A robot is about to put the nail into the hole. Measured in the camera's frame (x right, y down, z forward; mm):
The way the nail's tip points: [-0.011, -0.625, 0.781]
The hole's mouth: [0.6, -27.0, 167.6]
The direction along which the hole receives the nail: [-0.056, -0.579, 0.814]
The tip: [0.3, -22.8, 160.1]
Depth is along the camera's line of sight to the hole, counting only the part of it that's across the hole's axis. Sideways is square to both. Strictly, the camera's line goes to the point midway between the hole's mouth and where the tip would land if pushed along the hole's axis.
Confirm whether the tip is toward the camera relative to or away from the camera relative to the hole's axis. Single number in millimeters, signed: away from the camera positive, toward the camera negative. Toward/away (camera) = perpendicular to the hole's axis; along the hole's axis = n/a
-1.0
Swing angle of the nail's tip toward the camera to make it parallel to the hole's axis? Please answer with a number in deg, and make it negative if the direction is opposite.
-3
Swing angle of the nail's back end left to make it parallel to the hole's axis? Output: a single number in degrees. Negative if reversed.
-3
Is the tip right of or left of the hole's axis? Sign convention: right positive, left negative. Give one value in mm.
-0.7
